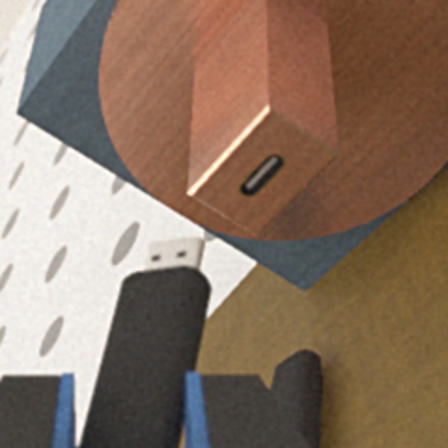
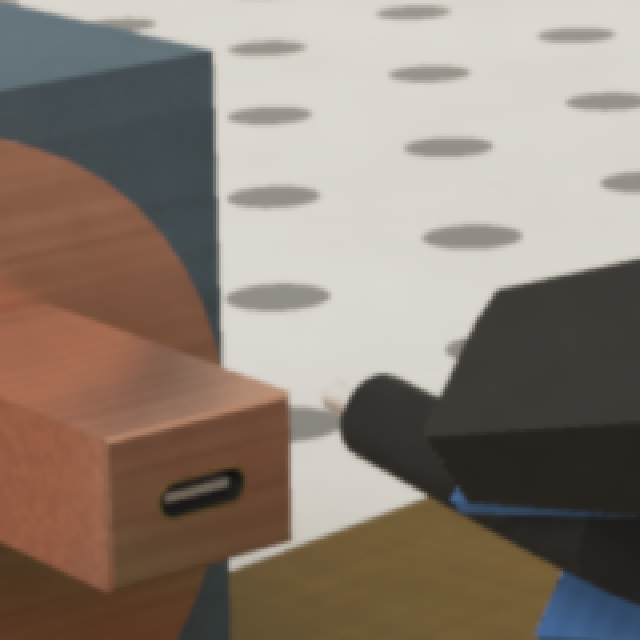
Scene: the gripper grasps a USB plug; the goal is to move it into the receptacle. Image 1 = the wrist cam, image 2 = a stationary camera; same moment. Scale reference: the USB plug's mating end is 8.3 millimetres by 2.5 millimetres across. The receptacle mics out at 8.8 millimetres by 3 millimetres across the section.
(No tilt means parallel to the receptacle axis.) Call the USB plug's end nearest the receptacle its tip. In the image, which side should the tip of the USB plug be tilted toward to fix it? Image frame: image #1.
Left

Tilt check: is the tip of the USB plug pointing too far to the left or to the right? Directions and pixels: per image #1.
right

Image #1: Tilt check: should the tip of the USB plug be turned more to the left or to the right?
left

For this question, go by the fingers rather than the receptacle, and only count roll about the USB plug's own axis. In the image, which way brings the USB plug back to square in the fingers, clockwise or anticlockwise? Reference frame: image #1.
clockwise

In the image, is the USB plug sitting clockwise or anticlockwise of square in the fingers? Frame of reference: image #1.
anticlockwise

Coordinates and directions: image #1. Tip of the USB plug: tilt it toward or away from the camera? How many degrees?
Away, 8°

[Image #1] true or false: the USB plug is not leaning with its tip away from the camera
true

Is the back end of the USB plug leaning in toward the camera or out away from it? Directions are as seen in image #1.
away

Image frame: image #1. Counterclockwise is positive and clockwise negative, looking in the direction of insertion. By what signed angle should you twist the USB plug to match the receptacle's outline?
+33°

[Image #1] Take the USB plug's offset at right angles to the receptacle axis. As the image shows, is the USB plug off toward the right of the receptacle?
No

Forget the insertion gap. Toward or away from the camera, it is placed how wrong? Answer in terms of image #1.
Too much toward the camera
